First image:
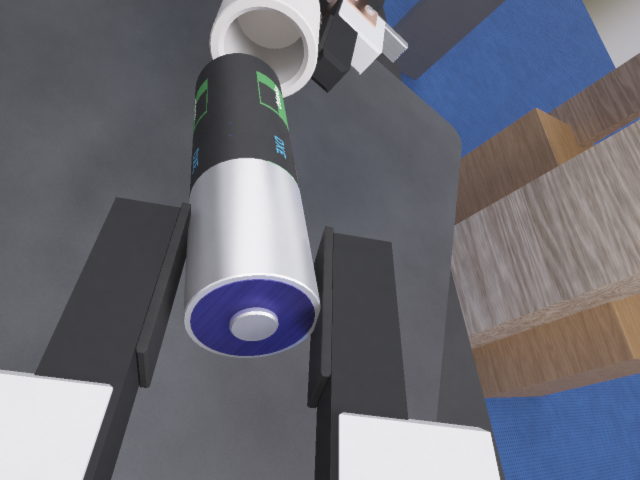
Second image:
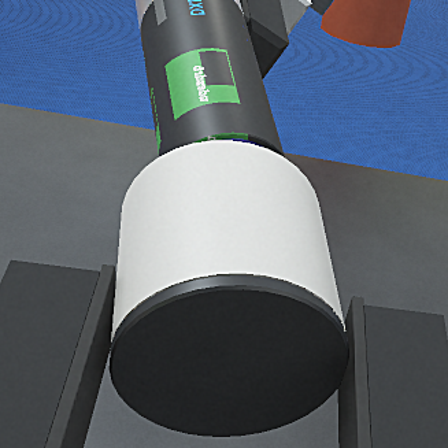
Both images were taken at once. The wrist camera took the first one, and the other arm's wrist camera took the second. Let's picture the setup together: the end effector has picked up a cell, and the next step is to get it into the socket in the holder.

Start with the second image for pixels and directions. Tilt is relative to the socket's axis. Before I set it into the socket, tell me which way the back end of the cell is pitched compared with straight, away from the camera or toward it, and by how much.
Toward the camera by 8°

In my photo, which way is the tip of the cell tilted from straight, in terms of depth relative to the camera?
Away from the camera

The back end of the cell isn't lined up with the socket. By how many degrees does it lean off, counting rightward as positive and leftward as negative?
-6°

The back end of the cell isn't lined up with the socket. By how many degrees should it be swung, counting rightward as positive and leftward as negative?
+6°

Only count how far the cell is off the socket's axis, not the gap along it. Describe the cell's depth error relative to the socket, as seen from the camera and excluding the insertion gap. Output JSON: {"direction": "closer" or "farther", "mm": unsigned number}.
{"direction": "farther", "mm": 5.2}

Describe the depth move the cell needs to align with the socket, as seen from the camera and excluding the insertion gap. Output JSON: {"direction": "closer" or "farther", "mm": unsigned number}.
{"direction": "closer", "mm": 5.2}
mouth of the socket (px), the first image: (263,52)
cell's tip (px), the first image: (238,93)
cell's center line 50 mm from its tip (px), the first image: (247,231)
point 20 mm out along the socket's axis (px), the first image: (254,91)
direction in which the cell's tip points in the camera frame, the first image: [-0.14, -0.70, 0.70]
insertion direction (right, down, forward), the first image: [0.03, -0.72, 0.70]
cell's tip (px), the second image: (227,183)
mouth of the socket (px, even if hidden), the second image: (222,223)
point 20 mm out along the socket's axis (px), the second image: (217,145)
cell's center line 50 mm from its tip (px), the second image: (189,11)
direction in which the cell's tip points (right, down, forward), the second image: [0.22, 0.82, -0.53]
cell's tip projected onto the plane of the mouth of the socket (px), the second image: (232,249)
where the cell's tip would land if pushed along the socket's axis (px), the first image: (247,61)

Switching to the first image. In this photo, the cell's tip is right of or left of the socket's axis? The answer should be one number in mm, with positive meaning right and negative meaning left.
-3.6

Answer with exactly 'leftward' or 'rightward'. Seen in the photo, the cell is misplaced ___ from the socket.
leftward
